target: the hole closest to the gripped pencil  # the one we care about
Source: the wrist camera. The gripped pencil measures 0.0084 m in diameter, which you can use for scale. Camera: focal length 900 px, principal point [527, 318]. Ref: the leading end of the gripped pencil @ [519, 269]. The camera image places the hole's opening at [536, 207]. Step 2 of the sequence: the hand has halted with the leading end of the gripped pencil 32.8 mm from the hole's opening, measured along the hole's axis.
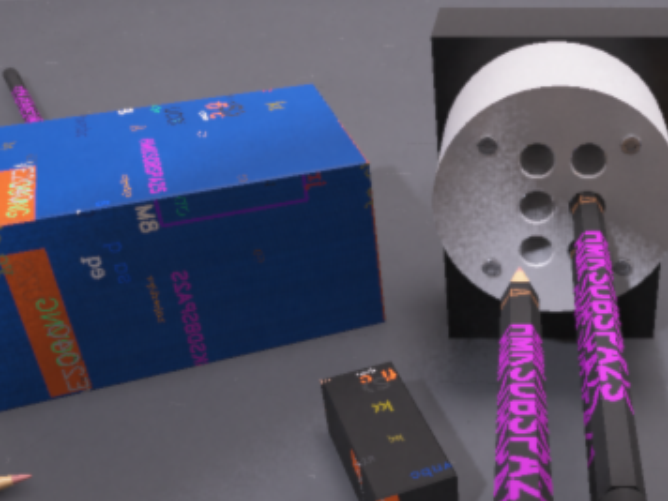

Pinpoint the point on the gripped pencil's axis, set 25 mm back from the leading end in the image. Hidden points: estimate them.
[520, 307]
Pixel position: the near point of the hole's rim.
[536, 192]
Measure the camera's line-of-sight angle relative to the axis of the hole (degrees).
26.8
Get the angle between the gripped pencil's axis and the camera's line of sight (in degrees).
19.1
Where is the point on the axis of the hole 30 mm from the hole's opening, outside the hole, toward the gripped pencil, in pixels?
[537, 263]
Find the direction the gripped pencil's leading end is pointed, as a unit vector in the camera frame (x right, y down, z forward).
[-0.01, -0.38, 0.93]
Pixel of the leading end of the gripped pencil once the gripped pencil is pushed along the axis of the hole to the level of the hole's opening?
[520, 207]
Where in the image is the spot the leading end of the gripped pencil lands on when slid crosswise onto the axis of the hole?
[537, 269]
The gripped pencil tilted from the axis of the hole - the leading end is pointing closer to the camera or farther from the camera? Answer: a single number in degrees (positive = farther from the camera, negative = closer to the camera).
+11.6
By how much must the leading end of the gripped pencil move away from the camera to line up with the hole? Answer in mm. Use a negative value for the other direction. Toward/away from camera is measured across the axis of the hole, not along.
0.0
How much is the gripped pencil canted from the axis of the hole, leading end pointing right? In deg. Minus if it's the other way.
-0.8
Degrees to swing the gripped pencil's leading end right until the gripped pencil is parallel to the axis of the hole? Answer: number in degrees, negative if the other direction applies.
+0.8
